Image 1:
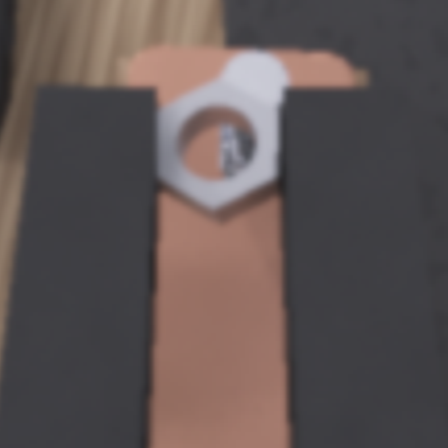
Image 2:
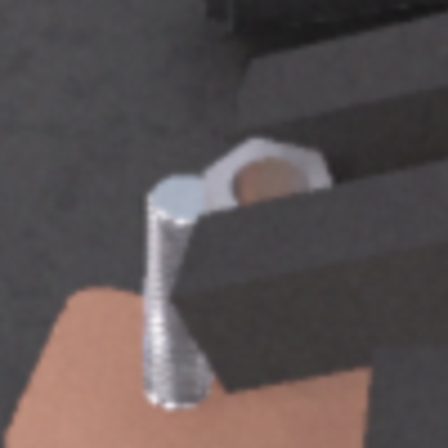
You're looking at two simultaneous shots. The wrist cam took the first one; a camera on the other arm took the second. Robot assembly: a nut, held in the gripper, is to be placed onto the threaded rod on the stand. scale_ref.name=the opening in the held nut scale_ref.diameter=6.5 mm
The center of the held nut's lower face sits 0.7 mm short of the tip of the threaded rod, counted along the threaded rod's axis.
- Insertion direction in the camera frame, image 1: [0.00, 0.40, 0.91]
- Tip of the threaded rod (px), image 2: [186, 198]
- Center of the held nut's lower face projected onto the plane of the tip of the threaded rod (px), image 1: [223, 165]
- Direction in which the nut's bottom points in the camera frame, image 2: [0.03, 0.66, 0.75]
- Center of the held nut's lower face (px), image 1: [223, 162]
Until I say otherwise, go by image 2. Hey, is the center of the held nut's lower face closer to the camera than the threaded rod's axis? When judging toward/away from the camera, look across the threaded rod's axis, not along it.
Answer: Yes
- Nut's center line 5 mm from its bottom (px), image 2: [270, 188]
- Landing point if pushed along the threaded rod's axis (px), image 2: [268, 235]
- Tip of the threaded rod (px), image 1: [255, 81]
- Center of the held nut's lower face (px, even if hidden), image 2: [268, 229]
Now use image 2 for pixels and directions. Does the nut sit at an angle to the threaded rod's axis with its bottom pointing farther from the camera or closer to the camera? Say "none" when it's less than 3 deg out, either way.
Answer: Farther
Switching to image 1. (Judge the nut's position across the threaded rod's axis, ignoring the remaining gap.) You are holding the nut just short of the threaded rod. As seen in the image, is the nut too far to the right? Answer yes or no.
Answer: No
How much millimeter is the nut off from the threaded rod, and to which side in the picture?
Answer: 2.3 mm to the left
